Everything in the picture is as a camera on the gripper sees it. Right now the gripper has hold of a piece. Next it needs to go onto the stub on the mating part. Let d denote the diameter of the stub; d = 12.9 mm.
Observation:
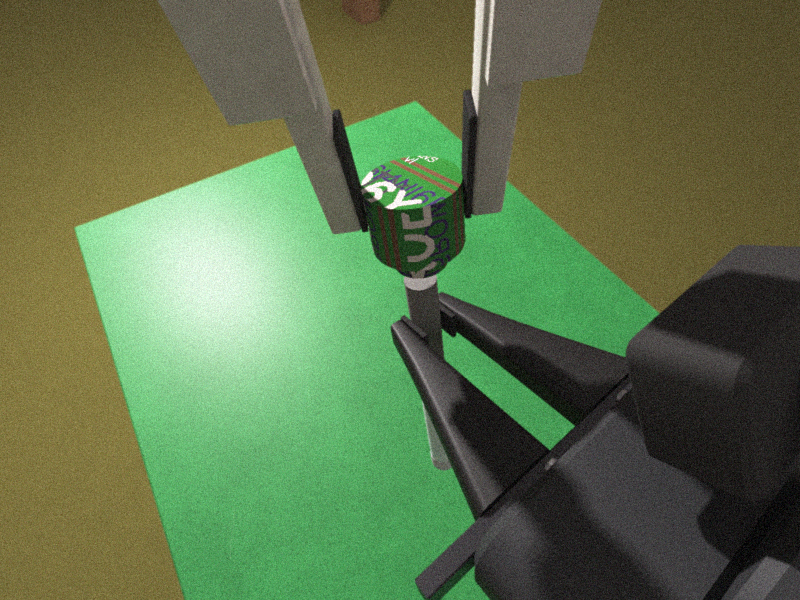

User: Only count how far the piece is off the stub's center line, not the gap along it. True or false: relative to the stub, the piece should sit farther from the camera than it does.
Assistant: True
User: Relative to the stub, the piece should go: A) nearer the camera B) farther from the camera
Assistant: B
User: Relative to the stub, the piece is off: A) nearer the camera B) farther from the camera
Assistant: A
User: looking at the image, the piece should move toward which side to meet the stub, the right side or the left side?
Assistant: the left side
